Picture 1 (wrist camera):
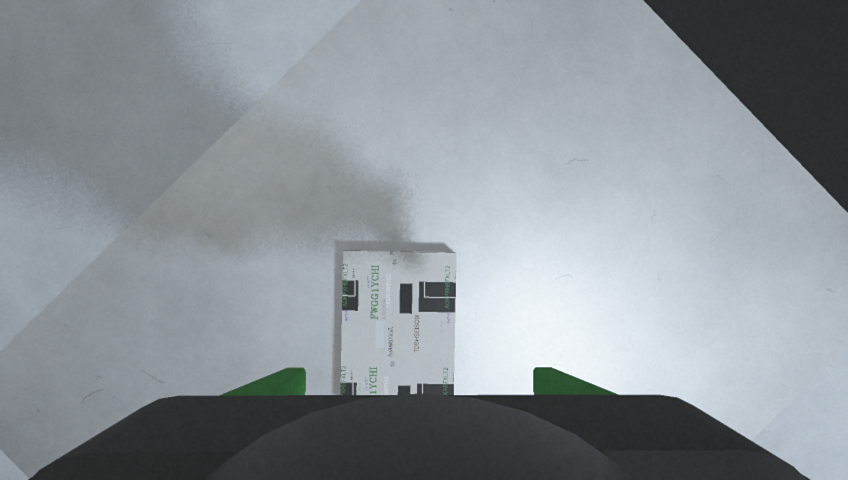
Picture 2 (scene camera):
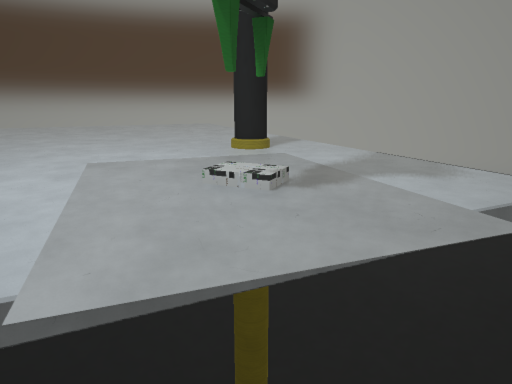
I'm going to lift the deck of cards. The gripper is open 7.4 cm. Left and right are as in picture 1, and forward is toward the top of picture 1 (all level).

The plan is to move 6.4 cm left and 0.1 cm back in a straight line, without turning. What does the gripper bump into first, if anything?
Nothing
